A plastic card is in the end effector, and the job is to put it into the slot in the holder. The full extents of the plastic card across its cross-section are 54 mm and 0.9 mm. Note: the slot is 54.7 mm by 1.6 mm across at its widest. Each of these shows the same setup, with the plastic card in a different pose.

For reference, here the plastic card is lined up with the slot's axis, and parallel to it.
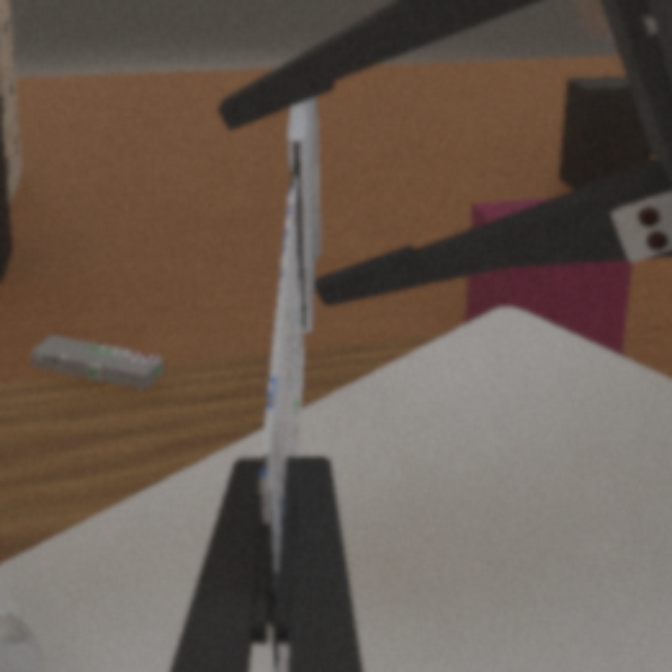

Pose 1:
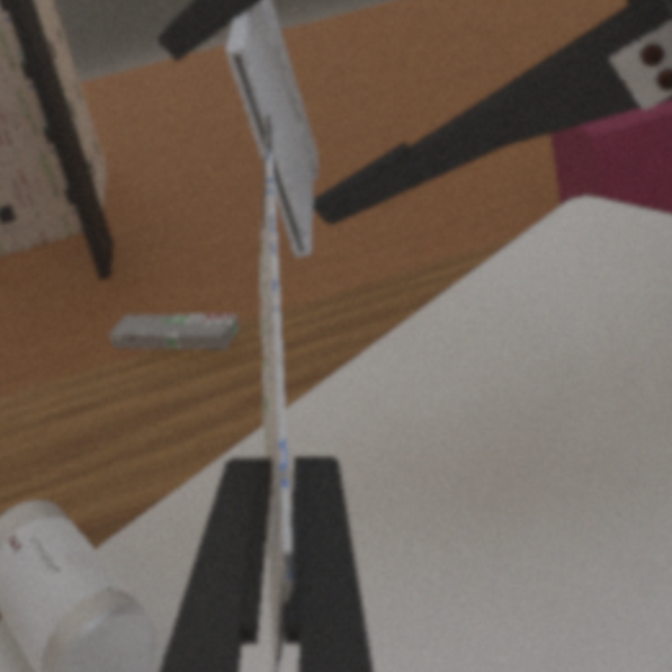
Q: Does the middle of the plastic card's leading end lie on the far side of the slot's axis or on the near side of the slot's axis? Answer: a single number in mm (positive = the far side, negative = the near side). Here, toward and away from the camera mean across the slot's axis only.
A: +6
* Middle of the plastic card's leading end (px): (264, 200)
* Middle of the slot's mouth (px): (271, 159)
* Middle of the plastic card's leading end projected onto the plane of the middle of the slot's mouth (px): (266, 181)

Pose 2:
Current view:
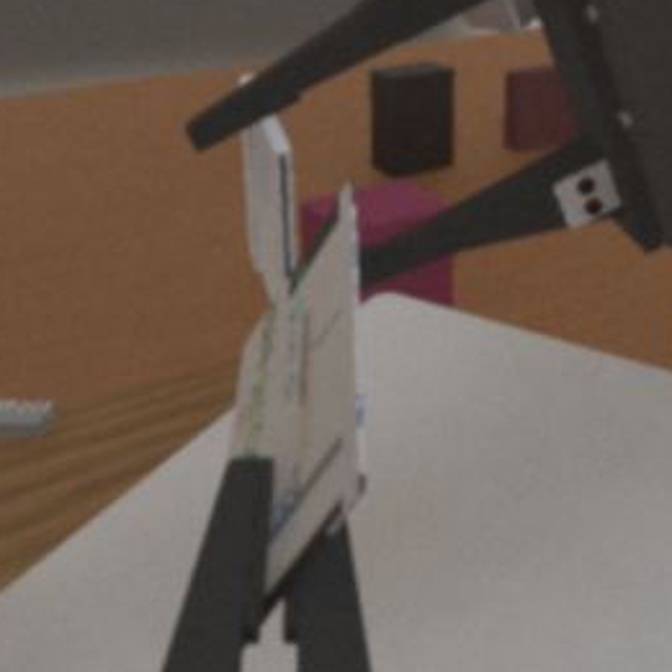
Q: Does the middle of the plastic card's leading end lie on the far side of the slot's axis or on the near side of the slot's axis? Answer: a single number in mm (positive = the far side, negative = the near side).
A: -4
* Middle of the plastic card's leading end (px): (296, 266)
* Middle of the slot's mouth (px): (287, 251)
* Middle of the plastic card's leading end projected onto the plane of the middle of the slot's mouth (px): (285, 236)

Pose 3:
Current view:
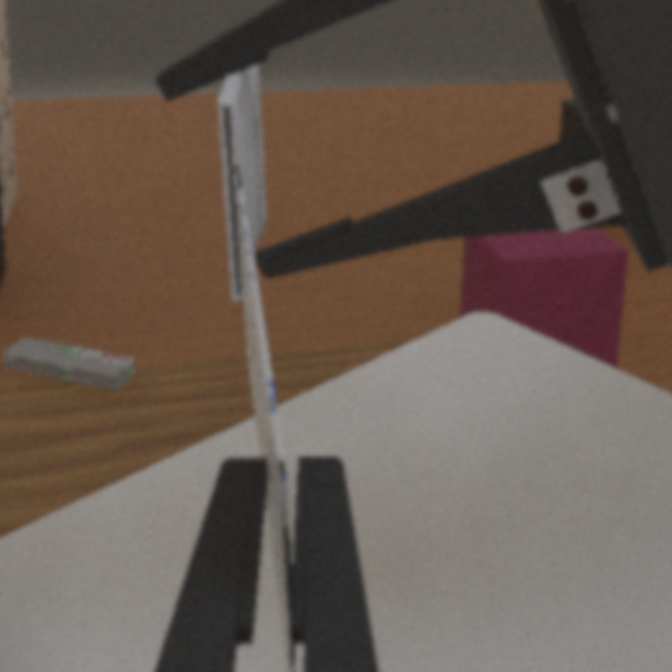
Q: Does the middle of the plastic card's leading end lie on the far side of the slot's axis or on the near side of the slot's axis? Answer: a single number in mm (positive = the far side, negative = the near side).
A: +4
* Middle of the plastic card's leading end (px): (243, 264)
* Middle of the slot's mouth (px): (233, 205)
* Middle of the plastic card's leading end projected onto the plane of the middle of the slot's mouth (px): (251, 222)

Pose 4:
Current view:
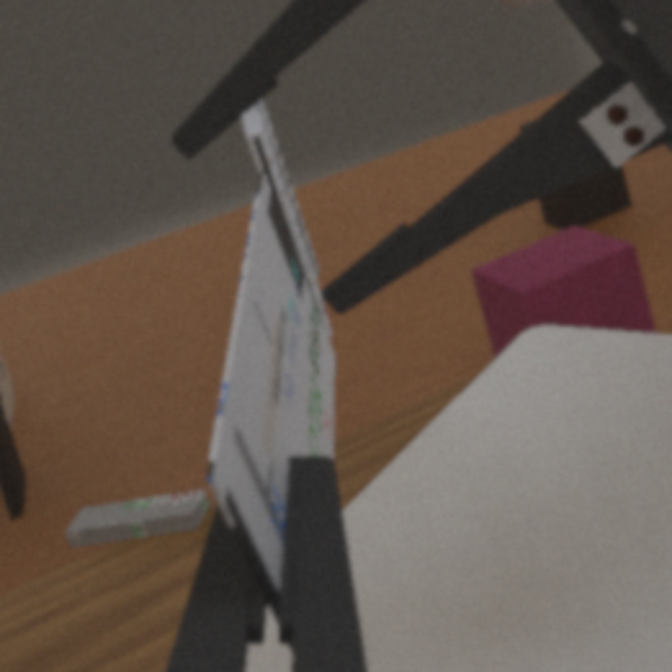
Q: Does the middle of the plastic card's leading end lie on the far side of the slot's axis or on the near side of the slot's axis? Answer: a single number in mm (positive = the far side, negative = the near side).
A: +5
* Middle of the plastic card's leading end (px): (299, 266)
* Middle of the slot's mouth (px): (290, 239)
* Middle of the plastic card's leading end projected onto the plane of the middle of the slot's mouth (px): (296, 257)

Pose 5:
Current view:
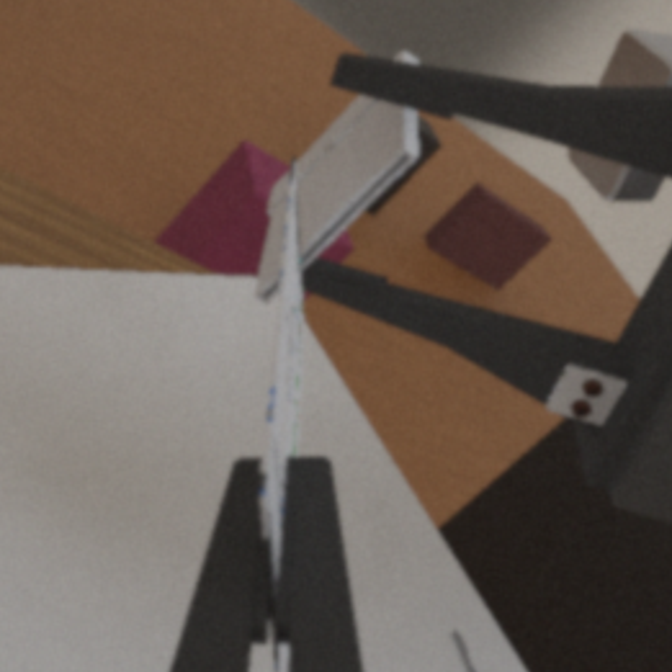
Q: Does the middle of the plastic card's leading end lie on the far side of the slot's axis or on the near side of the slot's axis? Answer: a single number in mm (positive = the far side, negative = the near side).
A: +7
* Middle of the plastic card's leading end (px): (298, 253)
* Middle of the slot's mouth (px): (331, 230)
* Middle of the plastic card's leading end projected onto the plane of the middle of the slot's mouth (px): (299, 250)

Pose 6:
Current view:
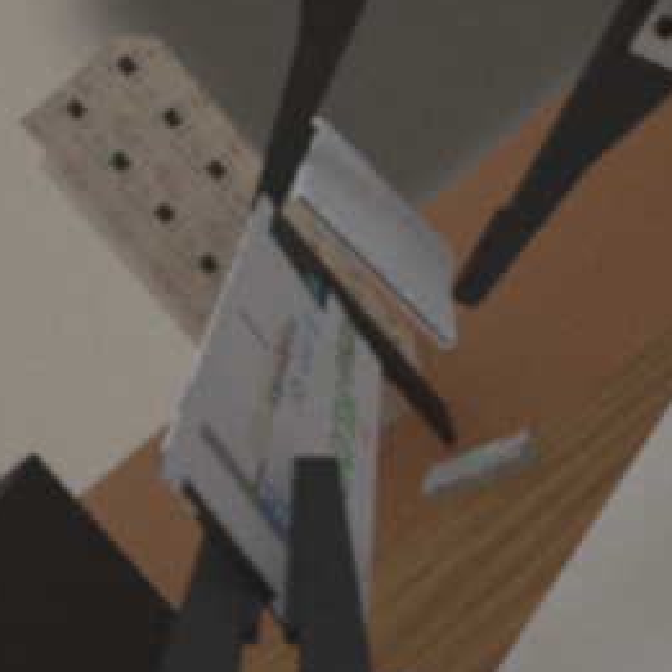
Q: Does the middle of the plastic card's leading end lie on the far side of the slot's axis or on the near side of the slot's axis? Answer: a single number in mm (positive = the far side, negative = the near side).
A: -2
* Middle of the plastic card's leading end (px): (322, 282)
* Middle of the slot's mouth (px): (375, 272)
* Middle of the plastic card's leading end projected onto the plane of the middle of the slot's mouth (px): (326, 260)
